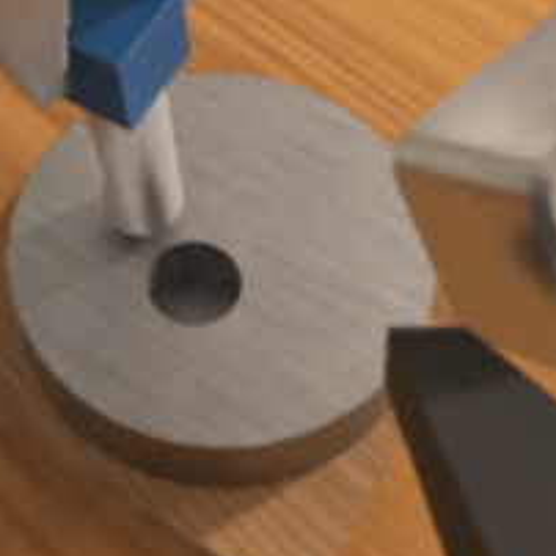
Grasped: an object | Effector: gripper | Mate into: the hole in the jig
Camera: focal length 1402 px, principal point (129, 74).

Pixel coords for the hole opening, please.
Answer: (194, 282)
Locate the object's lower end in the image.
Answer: (144, 206)
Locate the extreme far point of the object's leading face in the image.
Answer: (143, 181)
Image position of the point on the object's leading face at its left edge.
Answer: (115, 208)
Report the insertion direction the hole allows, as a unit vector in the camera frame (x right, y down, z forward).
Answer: [0.04, 0.60, 0.80]
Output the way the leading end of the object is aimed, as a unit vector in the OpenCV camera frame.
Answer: [0.12, 0.59, 0.80]
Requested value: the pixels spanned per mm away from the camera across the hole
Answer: 4.4
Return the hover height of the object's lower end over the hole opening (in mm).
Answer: 2.2 mm
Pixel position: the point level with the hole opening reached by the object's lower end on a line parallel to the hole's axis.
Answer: (144, 211)
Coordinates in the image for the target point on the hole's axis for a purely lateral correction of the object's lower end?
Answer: (194, 277)
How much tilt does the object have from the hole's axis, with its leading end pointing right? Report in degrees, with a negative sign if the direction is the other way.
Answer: +4
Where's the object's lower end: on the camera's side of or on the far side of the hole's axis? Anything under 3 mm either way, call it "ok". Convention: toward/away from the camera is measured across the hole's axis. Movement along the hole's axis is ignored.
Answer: Far side
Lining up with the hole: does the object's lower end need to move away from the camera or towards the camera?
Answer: Towards
